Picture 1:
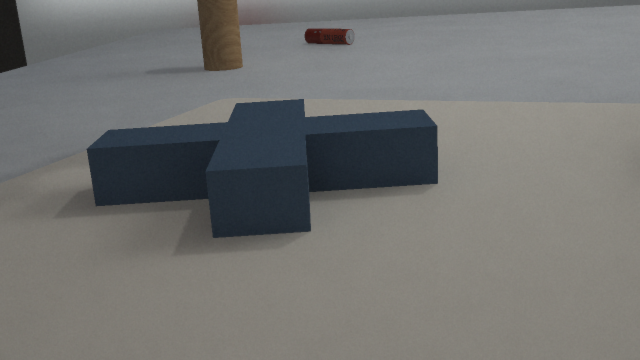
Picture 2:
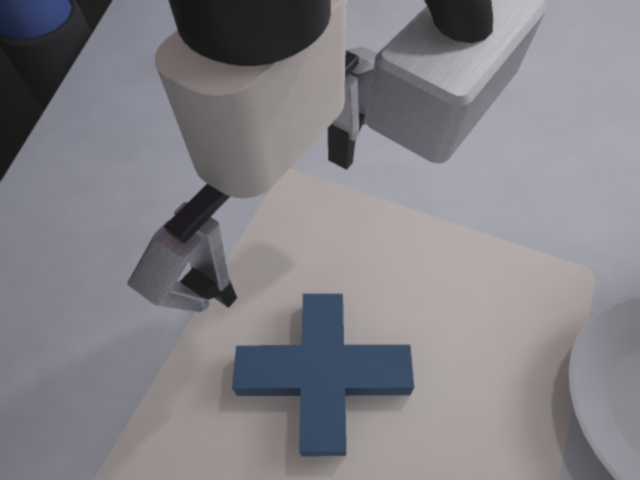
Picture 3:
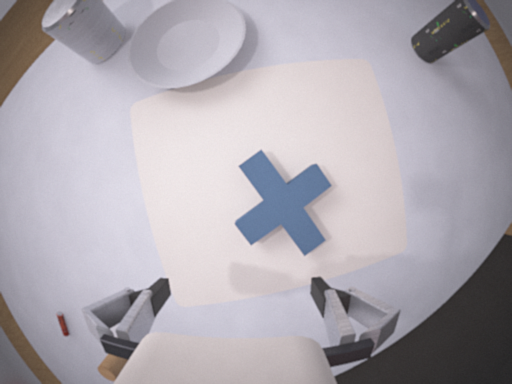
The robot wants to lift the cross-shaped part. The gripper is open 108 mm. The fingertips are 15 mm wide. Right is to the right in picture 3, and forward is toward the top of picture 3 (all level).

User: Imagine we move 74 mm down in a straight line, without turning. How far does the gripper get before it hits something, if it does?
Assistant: About 67 mm
